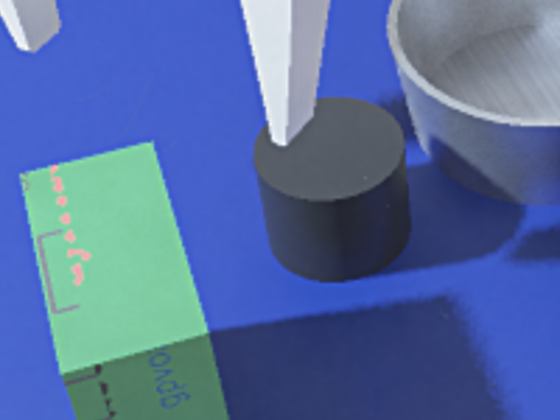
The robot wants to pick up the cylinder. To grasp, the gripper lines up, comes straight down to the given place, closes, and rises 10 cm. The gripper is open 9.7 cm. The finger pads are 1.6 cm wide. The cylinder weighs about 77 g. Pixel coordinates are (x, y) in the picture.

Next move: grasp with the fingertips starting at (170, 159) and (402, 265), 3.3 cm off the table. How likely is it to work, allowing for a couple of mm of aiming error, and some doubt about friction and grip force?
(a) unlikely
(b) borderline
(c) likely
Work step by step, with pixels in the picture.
Way in: clear.
The fingers overlap it by 0.8 cm from their tips.
They only catch its edge, so the first finger pushes it aside.
Answer: a
